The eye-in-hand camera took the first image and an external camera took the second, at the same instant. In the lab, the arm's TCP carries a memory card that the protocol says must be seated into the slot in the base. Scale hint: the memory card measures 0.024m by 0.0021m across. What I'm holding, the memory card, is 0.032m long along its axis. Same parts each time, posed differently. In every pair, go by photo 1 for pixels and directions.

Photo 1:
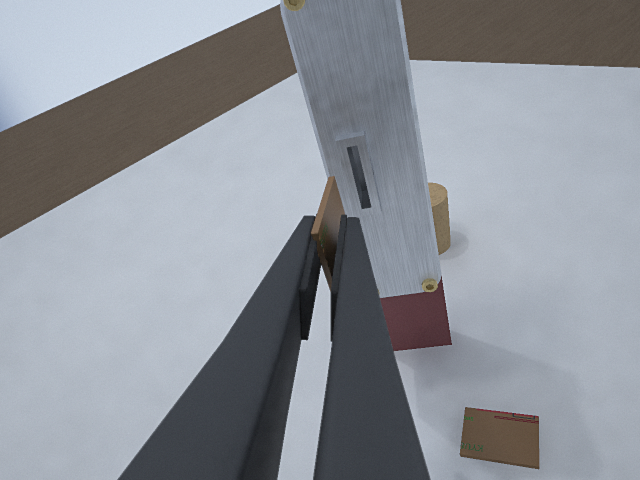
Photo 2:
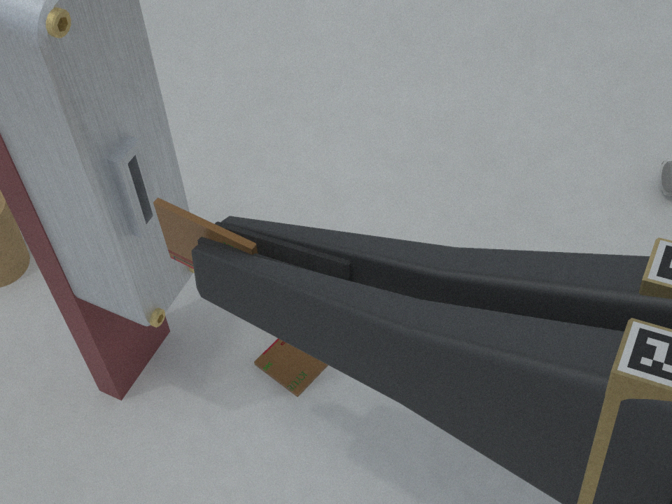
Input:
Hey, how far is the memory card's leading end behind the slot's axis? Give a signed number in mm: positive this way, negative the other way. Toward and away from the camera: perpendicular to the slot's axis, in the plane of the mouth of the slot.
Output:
4.5

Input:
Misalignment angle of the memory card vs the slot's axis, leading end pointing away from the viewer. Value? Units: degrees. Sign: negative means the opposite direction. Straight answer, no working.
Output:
-1

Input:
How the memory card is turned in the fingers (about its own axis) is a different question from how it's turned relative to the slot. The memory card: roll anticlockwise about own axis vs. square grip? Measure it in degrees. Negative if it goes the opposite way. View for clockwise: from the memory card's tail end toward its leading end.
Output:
14

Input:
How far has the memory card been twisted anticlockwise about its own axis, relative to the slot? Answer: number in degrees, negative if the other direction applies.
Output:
1

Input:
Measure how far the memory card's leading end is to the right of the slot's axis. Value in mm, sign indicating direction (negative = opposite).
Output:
-6.3
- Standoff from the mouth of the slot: 11.7 mm

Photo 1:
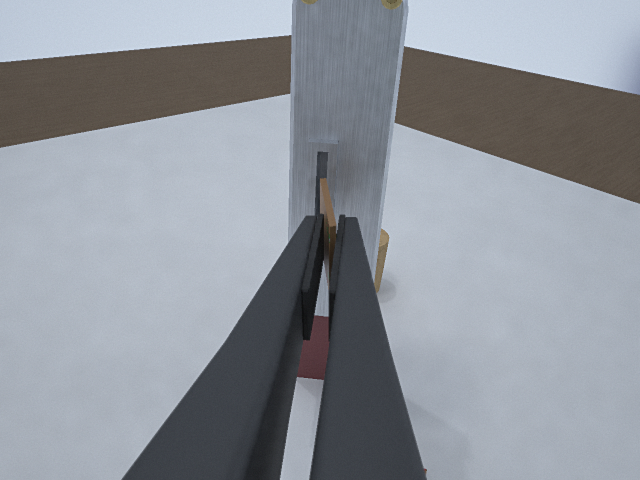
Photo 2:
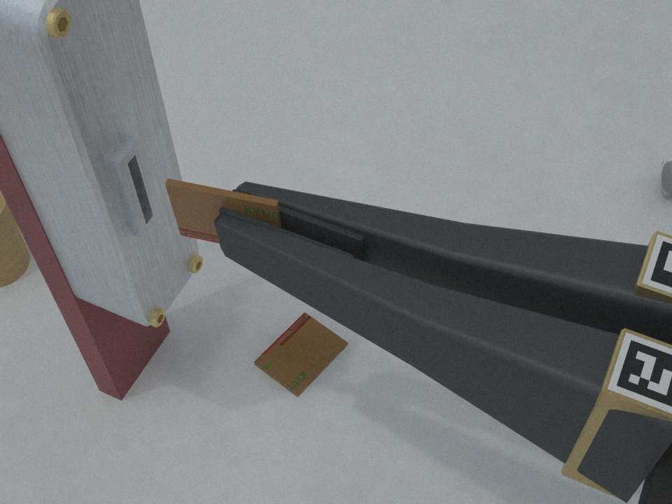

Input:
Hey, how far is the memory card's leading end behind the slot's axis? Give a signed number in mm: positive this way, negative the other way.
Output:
4.6

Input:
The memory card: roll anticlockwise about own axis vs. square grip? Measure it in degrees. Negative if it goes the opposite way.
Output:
0

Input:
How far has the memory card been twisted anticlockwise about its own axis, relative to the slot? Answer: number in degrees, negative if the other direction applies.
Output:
3

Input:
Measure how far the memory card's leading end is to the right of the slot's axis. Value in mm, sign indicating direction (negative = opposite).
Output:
2.5
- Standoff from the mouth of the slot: 8.8 mm

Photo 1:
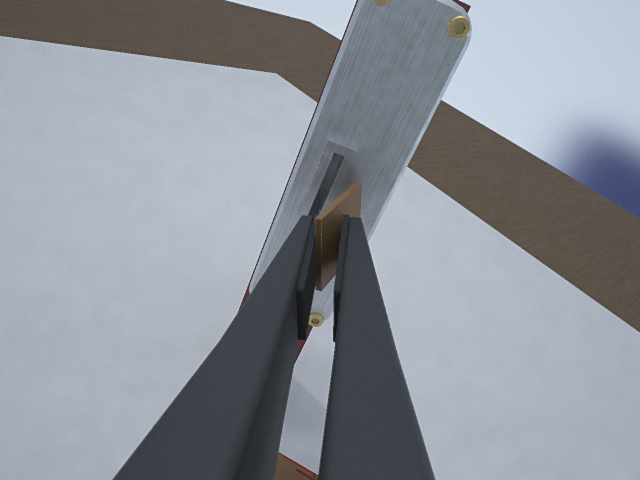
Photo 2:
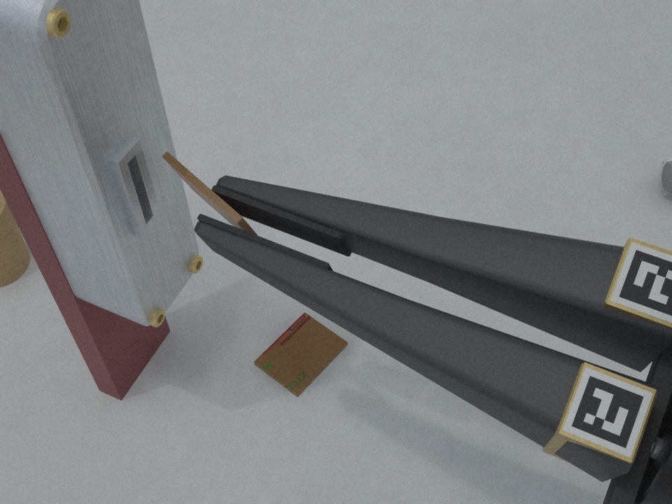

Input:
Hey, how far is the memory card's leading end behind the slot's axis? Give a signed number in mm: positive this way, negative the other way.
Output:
7.1

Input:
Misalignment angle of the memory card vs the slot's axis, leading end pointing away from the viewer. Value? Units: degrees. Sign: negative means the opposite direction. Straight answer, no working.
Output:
0

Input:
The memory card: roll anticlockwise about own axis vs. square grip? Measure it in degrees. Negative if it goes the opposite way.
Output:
0

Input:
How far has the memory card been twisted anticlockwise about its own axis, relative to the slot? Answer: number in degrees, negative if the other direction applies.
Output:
21

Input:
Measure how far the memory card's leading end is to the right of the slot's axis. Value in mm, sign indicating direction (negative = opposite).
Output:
12.2
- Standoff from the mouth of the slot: 3.8 mm

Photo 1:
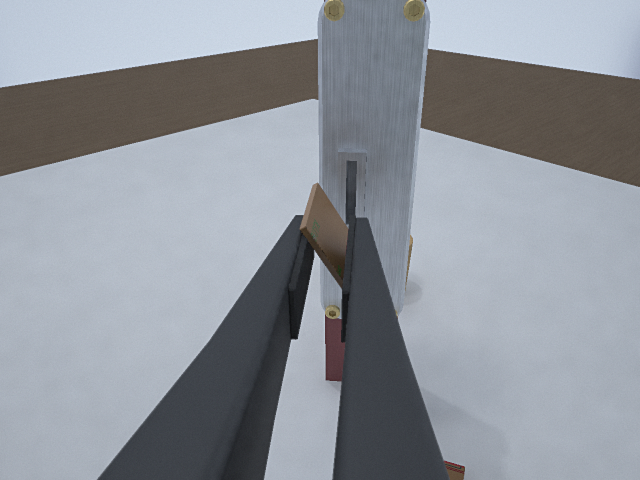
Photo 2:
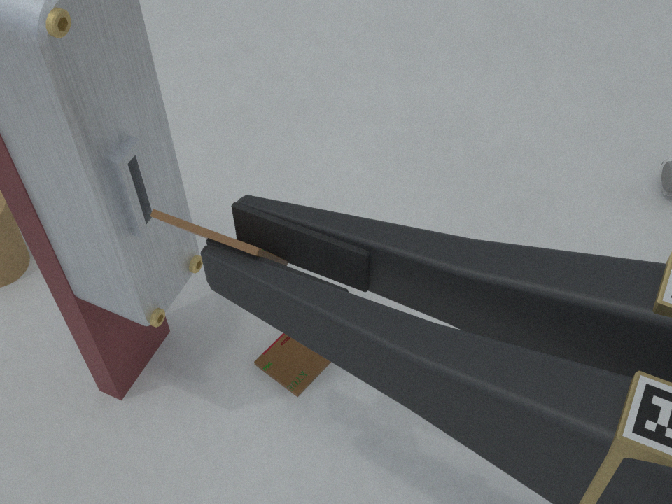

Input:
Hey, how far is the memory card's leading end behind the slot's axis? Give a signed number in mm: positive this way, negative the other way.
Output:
1.3

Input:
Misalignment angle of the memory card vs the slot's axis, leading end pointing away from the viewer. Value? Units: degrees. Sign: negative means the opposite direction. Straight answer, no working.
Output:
1

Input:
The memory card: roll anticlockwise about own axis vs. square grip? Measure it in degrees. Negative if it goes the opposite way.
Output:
32

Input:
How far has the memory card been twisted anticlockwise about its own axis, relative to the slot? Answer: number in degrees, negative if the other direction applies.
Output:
32

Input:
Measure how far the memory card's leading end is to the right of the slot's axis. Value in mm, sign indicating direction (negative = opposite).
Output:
-5.2
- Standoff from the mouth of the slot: 13.3 mm

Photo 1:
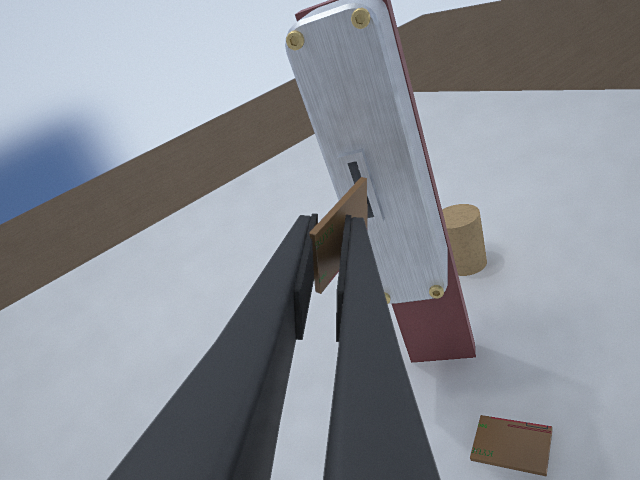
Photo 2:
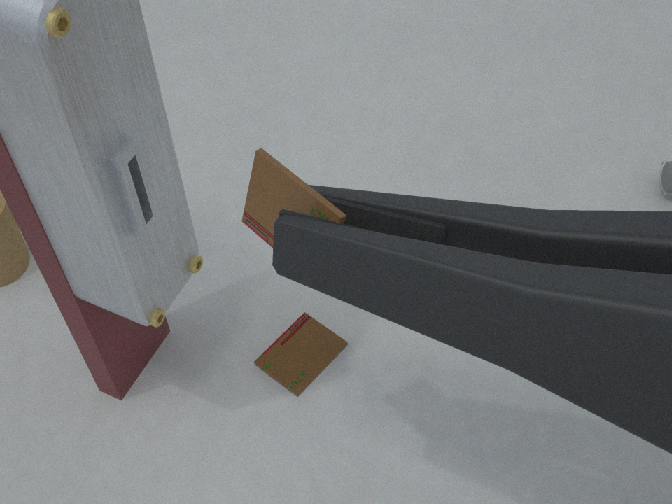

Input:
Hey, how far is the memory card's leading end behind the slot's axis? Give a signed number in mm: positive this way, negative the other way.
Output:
-11.5

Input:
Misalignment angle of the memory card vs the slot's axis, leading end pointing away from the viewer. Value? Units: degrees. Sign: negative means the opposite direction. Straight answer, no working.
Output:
-12

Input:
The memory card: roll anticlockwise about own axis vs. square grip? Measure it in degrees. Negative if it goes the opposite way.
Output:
2

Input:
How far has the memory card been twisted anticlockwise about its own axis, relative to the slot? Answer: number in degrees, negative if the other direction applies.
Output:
-18

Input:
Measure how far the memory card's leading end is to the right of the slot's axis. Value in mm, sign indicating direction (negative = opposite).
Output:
3.0
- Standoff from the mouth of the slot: 31.7 mm
